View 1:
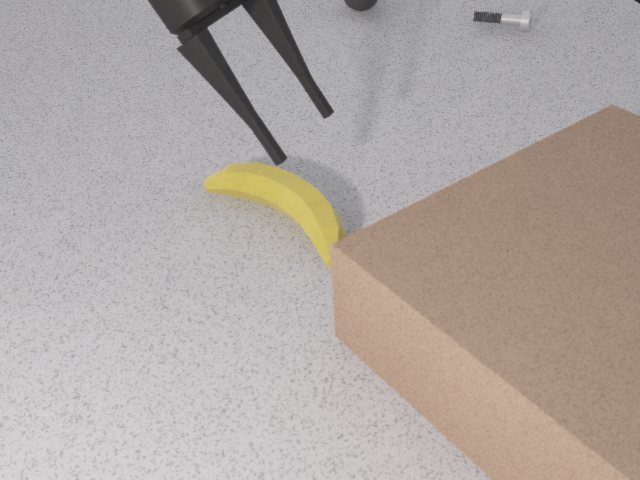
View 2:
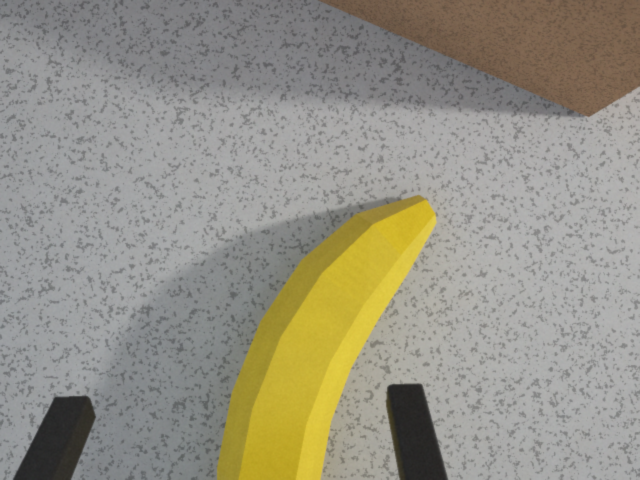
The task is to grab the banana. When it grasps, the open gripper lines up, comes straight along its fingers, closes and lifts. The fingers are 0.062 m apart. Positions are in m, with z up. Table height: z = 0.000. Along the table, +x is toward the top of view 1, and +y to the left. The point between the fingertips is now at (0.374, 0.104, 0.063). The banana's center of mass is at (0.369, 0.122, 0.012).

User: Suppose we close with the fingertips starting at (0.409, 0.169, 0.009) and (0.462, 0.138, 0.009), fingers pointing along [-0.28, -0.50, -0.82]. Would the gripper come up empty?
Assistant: Yes
